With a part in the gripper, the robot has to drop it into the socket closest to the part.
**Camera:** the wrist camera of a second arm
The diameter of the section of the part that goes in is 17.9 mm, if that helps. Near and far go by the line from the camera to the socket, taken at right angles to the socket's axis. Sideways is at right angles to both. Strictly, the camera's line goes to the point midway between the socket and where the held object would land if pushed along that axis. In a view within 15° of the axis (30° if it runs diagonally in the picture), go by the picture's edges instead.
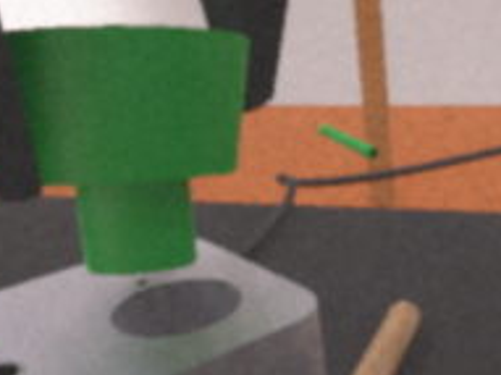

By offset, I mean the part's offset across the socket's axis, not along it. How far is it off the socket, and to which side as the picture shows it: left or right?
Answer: 3.9 mm to the left
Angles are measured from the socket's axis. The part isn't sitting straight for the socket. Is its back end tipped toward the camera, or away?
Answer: Away
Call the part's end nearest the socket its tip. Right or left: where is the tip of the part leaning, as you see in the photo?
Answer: left
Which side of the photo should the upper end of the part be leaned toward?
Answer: The left.
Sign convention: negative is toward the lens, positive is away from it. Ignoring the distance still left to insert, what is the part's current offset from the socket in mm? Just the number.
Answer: 9.1
